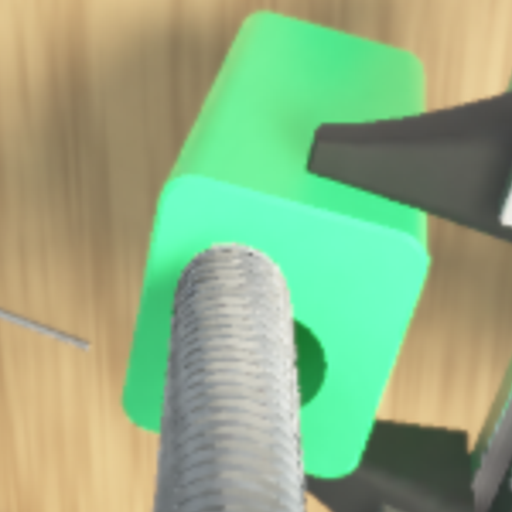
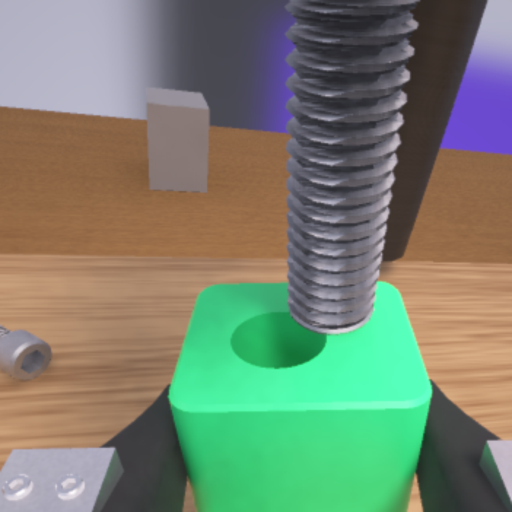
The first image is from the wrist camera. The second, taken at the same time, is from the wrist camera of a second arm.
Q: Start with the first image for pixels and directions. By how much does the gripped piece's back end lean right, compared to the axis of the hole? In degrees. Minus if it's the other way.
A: +7
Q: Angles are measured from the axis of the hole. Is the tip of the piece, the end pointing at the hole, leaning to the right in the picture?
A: No
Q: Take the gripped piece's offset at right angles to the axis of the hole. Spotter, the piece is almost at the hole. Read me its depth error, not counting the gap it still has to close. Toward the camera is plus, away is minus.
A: +11.8 mm
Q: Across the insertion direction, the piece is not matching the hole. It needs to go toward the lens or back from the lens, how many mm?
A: Back from the lens, 11.8 mm.
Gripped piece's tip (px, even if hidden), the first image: (232, 296)
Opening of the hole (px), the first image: (269, 365)
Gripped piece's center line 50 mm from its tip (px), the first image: (230, 455)
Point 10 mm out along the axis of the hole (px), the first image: (263, 393)
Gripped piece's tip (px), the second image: (330, 308)
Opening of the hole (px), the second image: (278, 338)
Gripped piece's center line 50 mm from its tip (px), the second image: (348, 61)
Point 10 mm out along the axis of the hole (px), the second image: (276, 298)
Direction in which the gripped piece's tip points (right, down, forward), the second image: [-0.01, 0.72, 0.70]
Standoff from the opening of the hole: 0.0012 m
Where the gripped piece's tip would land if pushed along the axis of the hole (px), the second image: (330, 313)
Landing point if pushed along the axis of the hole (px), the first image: (233, 293)
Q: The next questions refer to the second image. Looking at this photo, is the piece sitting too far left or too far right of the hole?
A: It's sitting too far right.
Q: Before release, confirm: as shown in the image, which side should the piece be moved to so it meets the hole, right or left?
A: Left
